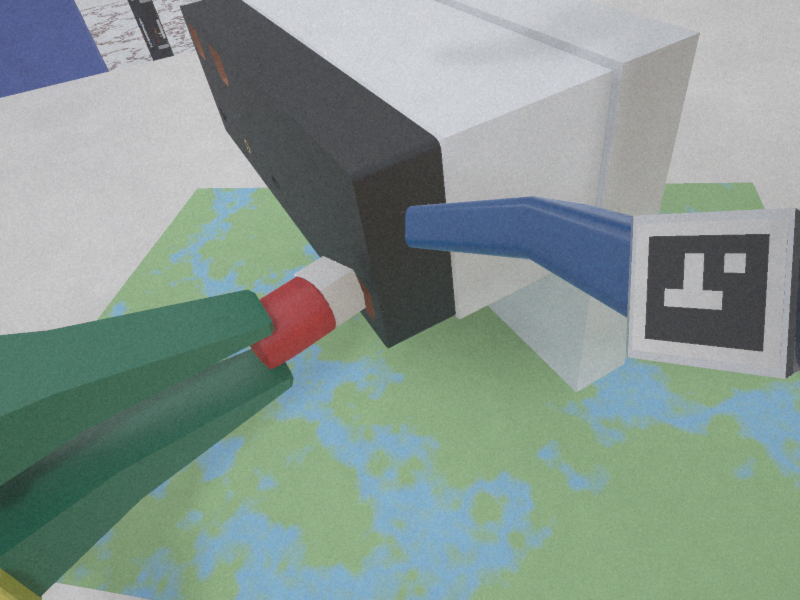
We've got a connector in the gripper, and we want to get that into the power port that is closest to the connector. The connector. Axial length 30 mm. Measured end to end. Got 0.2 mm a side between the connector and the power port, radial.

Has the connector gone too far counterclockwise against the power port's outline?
Yes
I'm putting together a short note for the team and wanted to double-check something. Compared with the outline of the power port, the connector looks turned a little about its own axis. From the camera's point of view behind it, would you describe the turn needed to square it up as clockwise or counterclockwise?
Clockwise
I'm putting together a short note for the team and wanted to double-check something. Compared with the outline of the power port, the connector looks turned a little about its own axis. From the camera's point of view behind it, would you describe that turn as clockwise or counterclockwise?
Counterclockwise
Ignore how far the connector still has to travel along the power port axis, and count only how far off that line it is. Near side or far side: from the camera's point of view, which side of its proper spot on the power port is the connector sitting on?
Near side
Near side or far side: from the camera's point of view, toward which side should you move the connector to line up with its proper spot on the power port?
Far side
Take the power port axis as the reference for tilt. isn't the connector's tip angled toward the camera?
no
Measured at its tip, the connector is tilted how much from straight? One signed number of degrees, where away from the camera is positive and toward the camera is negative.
+7°
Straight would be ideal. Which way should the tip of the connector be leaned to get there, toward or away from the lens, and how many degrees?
Toward the lens, 7°
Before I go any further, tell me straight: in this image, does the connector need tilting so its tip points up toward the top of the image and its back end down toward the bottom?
No
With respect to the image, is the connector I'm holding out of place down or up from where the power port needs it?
up
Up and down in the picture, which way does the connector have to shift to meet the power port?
Down
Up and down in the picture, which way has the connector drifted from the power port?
Up
